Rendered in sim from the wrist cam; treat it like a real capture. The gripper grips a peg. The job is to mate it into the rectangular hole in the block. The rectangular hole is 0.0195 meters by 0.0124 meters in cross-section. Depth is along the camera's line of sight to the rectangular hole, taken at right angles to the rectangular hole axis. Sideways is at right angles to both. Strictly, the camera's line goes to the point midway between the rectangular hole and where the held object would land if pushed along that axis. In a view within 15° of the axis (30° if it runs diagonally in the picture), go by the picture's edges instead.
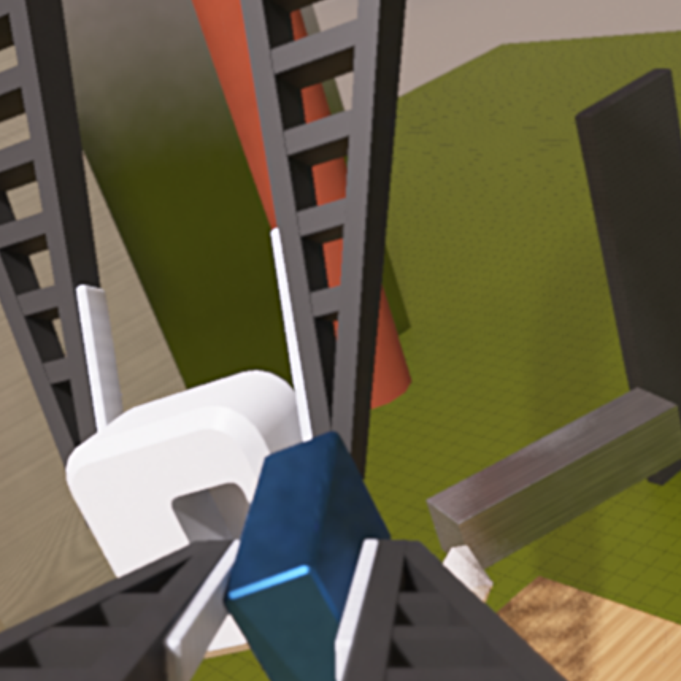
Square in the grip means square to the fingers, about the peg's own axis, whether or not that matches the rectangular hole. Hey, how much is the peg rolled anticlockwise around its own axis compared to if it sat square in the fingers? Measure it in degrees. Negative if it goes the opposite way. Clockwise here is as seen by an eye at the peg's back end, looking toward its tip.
22
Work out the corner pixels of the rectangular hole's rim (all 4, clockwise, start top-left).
(165, 498), (238, 478), (296, 599), (225, 615)
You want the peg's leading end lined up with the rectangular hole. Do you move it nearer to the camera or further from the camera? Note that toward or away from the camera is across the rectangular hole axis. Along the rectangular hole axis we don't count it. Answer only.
Further
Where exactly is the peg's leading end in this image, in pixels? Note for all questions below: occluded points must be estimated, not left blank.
(328, 498)
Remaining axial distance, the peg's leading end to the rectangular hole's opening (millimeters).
2.4 mm
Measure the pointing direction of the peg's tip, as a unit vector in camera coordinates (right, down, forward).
[0.00, -0.53, 0.85]
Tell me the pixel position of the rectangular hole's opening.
(231, 549)
